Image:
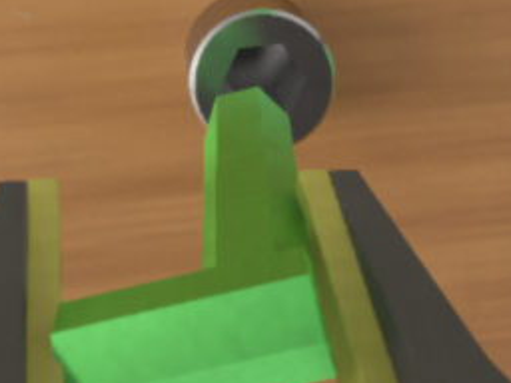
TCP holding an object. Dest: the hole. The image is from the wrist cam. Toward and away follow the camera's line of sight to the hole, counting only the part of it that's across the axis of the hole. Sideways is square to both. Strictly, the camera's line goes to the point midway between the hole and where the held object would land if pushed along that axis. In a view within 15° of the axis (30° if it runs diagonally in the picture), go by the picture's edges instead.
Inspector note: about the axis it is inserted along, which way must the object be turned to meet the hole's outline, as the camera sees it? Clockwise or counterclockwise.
clockwise
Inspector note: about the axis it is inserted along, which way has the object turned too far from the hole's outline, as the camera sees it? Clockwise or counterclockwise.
counterclockwise
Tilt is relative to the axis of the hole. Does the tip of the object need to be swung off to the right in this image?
No.
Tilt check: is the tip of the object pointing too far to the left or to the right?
right
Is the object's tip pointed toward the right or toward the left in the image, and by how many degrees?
Toward the right, 5°
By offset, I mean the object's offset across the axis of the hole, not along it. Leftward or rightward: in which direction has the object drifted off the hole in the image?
Leftward
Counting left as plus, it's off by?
3 mm
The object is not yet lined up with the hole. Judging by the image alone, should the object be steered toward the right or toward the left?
Toward the right
